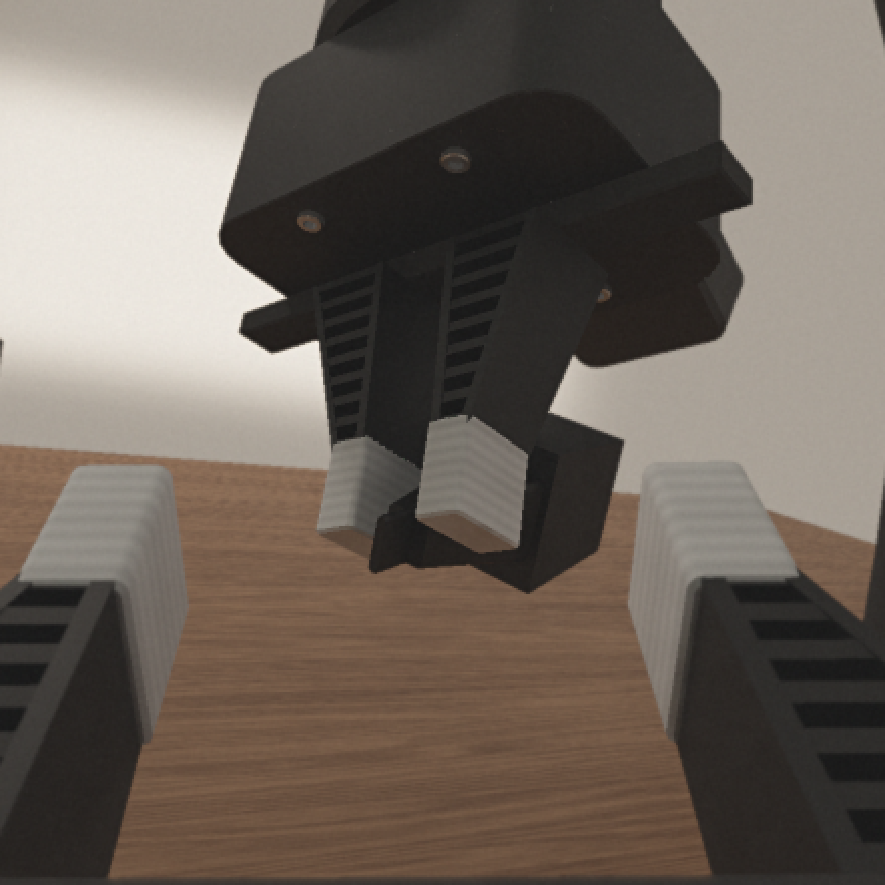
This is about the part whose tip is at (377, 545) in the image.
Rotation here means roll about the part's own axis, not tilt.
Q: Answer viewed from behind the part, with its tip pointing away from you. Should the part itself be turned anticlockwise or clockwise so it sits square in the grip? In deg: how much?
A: Clockwise, 29 degrees
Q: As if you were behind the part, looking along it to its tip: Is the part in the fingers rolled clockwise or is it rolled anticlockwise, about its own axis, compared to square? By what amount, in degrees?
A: Anticlockwise, 29 degrees
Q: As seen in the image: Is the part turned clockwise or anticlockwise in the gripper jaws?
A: Clockwise
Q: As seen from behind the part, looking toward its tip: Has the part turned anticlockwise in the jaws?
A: Yes
